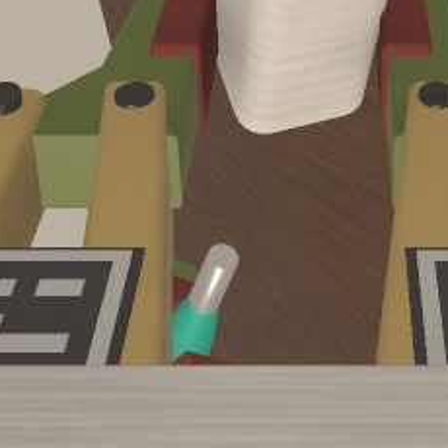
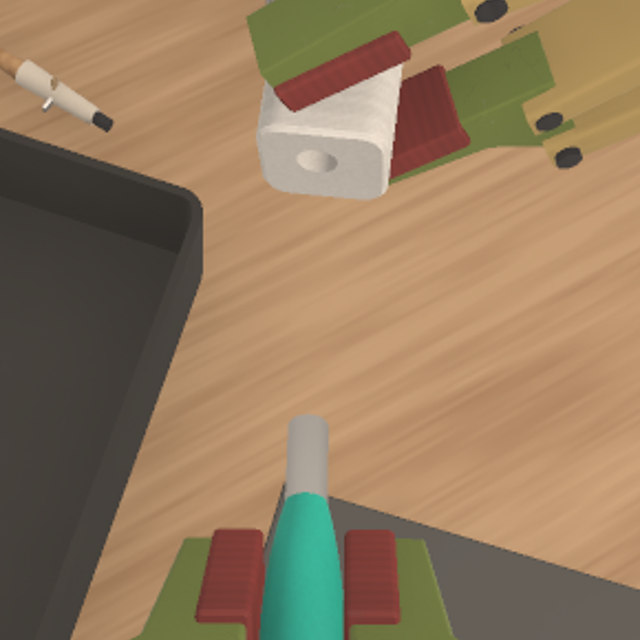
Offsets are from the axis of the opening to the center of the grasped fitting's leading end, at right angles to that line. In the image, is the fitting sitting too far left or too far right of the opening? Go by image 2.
Right
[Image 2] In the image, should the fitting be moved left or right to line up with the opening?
Left
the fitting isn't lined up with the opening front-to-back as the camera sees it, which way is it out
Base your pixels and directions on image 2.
forward, toward the camera
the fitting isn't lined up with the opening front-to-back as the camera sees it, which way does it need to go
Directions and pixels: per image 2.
back, away from the camera
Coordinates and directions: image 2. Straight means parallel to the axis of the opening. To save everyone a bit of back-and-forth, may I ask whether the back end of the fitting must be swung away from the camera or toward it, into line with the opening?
Away
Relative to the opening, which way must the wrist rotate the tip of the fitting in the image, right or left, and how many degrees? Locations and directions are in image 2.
Right, 5 degrees
